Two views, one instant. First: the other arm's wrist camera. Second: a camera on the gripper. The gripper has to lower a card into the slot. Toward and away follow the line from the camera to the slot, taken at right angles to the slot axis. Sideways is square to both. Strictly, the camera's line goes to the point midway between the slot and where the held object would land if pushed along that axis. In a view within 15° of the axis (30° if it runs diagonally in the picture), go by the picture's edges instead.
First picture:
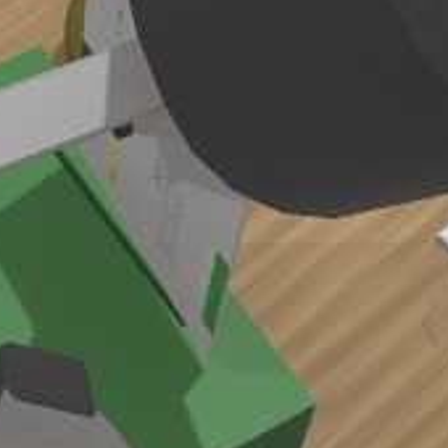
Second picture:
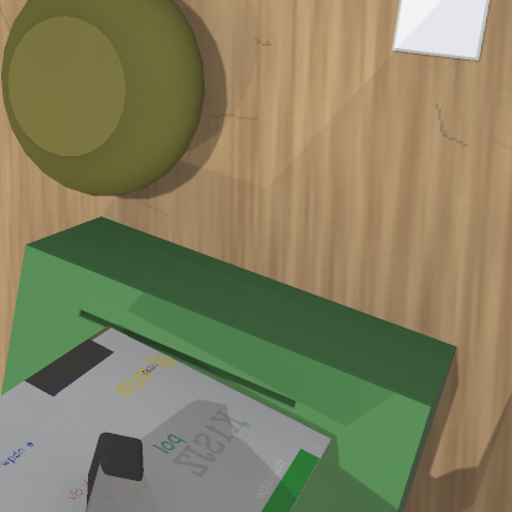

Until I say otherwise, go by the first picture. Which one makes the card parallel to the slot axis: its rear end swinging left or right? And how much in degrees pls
1° left

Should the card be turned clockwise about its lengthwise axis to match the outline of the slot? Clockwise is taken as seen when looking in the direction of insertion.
no

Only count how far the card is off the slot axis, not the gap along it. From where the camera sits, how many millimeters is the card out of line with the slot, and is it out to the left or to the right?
6.4 mm, to the right

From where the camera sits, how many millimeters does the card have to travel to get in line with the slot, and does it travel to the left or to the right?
6.4 mm, to the left

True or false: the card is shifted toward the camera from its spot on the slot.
True

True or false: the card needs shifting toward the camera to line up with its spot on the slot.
False

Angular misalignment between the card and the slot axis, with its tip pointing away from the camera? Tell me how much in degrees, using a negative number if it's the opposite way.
1

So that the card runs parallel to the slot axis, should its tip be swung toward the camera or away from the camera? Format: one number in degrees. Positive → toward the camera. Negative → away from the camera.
1
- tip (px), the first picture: (140, 245)
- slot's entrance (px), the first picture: (109, 221)
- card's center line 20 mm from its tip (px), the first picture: (148, 188)
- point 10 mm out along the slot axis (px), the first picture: (112, 192)
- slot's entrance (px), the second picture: (180, 356)
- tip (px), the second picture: (213, 380)
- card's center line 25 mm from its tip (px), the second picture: (163, 430)
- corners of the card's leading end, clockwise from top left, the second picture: (113, 328), (325, 435), (323, 438), (112, 331)
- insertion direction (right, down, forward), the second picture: [0.46, -0.15, 0.87]
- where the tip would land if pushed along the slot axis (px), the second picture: (221, 373)
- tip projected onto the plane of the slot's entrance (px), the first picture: (138, 258)

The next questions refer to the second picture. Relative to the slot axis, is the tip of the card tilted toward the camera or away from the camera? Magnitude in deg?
1° away

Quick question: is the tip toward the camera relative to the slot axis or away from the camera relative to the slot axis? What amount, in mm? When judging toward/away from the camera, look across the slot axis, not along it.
5.6 mm toward

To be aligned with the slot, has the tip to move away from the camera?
yes
